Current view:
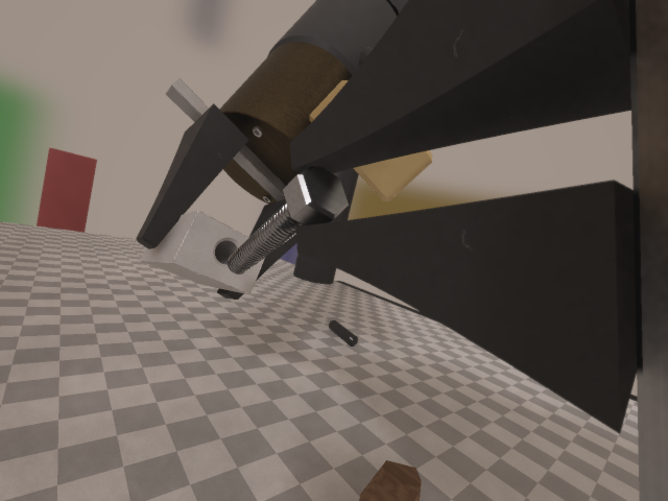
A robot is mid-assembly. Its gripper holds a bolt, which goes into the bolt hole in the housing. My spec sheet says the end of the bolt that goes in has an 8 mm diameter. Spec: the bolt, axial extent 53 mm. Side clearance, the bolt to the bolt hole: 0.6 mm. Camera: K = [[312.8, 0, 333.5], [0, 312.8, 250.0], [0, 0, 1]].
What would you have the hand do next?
Swing the bolt's back end 20 deg toward the bottom of the picture and 3 deg to the far side, pivoting on its tip. Shift the bolt 4 mm toward the top of the picture and 2 mm to the far side. Then push it straight in.
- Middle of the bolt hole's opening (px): (228, 252)
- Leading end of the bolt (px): (237, 264)
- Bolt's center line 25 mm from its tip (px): (270, 236)
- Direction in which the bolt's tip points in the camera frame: [-0.60, 0.35, 0.72]
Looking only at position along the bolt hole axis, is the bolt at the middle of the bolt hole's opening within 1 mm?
No
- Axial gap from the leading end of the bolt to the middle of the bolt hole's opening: 13 mm
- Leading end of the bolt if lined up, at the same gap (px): (243, 252)
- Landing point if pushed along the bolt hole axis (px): (223, 263)
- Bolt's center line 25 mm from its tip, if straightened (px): (275, 266)
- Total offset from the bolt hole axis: 5 mm
